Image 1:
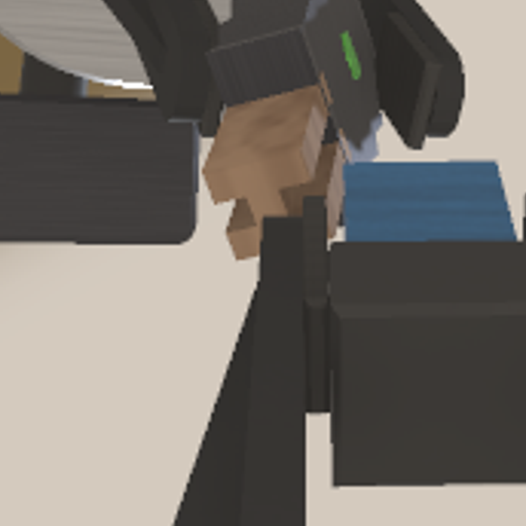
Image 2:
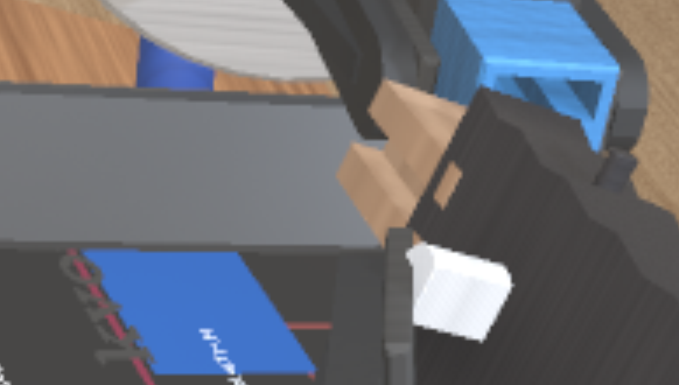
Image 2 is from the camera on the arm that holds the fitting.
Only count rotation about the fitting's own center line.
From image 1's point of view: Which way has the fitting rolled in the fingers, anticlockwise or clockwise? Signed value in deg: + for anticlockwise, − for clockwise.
29

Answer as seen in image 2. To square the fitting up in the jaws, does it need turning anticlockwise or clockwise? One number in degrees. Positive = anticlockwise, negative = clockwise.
29

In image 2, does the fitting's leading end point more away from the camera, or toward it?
away

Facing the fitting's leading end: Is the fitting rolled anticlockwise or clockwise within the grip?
anticlockwise
